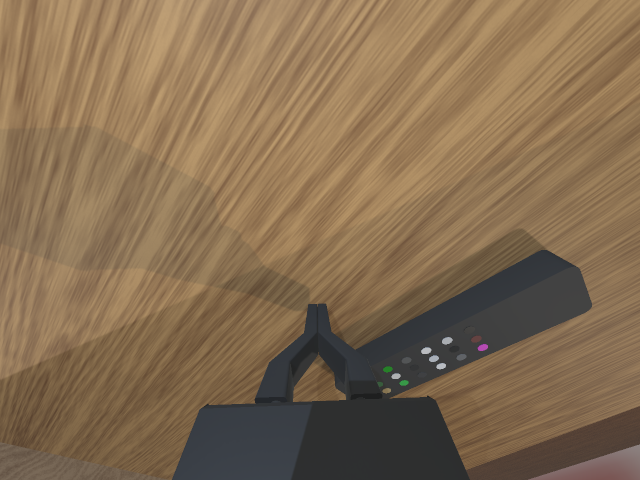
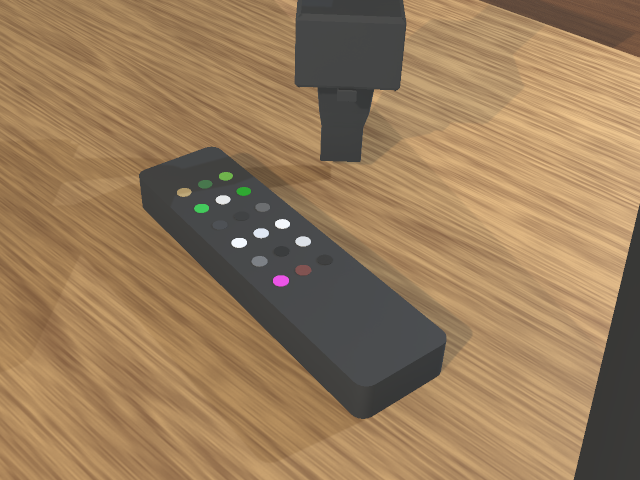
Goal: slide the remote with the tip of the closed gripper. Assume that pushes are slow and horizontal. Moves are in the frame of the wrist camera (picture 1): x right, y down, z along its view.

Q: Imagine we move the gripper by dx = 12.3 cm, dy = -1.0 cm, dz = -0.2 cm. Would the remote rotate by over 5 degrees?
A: Yes.

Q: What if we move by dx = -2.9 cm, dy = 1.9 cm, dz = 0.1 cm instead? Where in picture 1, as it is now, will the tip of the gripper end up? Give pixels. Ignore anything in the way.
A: (275, 342)

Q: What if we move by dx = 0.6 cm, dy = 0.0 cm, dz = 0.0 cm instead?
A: (326, 315)
